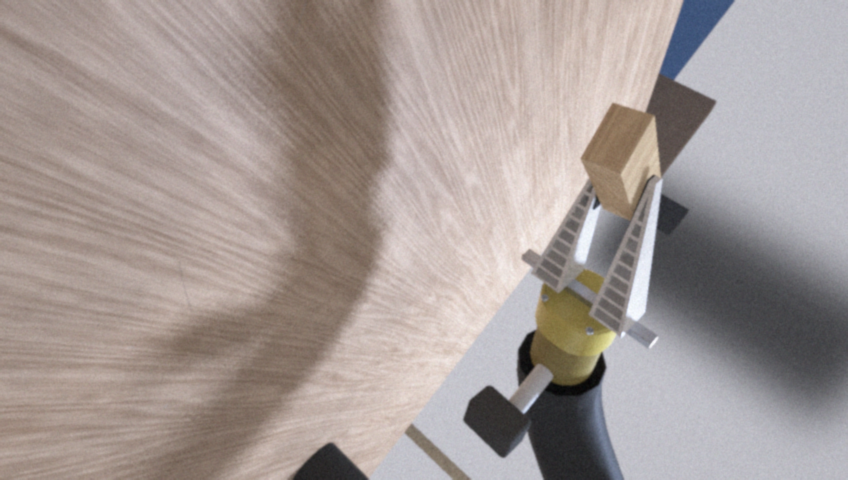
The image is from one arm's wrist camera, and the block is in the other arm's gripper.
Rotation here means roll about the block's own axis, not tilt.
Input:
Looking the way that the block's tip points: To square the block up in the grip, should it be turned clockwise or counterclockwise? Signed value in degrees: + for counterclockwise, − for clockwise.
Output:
7
